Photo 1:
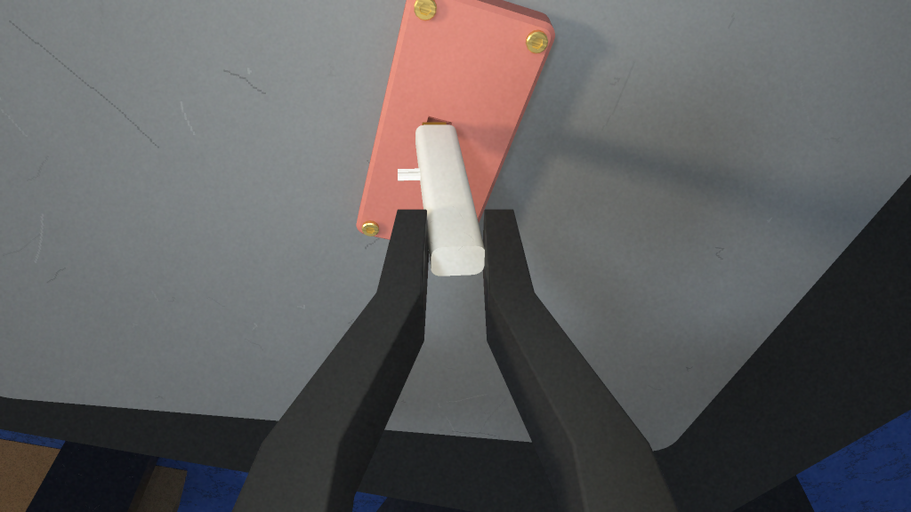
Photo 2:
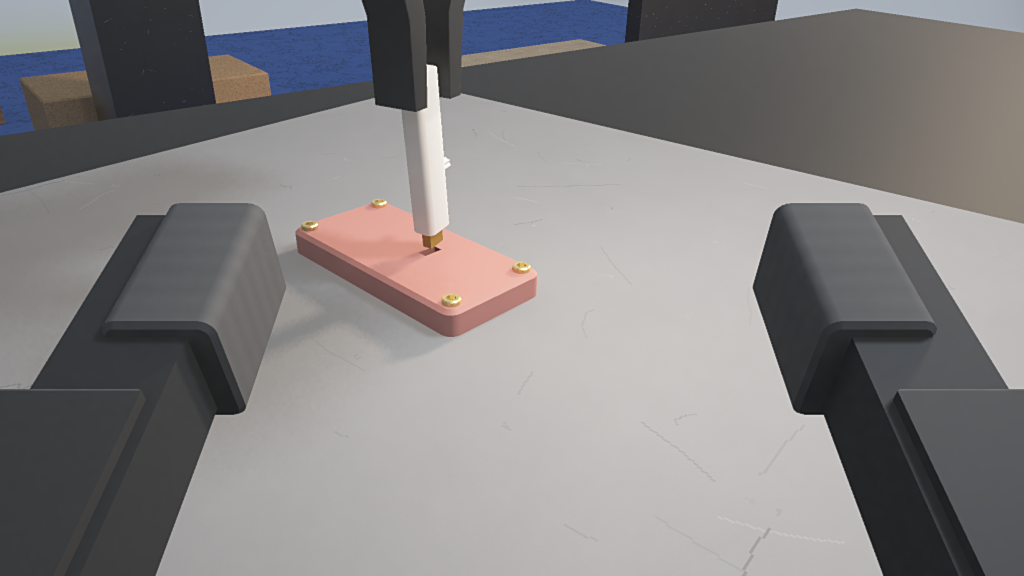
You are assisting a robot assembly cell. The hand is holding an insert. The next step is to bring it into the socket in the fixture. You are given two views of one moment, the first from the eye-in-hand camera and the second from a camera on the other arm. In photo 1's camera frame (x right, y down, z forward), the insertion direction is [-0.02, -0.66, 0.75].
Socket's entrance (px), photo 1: (438, 124)
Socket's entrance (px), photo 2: (430, 251)
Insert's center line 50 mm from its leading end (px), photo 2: (421, 116)
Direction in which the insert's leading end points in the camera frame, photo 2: [0.02, 0.83, 0.56]
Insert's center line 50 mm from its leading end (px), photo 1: (450, 220)
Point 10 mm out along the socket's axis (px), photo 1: (438, 139)
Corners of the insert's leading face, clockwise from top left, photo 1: (422, 122), (445, 121), (445, 132), (421, 132)
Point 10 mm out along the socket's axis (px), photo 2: (429, 226)
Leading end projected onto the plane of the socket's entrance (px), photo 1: (433, 123)
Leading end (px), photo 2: (433, 243)
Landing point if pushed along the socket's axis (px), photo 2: (433, 249)
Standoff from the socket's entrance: 3 mm
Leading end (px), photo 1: (433, 127)
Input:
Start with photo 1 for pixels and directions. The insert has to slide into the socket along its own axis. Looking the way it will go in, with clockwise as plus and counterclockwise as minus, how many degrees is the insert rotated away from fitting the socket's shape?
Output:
-13.6°
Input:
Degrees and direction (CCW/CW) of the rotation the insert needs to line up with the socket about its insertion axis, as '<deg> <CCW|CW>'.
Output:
13.6 CW
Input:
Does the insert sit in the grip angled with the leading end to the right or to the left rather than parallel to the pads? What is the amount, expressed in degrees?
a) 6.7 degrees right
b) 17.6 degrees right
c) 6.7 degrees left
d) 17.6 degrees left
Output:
c
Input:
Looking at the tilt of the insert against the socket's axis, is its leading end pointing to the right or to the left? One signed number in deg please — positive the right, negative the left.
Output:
-5.6
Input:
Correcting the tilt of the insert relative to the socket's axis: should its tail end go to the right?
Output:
No
